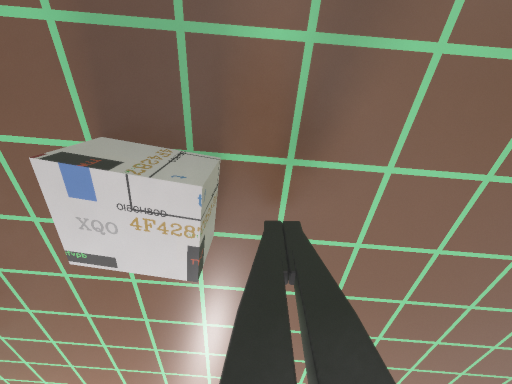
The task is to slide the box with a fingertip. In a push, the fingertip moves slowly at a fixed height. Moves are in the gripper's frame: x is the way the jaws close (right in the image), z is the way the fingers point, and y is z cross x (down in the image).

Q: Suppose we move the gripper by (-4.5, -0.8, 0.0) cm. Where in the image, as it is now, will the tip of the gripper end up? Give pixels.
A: (194, 212)

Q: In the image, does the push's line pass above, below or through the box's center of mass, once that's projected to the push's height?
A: Through it

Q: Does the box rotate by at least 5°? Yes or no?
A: No

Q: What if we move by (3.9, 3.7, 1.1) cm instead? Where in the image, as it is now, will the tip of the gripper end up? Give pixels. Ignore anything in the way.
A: (336, 261)

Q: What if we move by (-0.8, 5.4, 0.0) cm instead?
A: (264, 292)

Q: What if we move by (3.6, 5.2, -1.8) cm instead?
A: (344, 321)
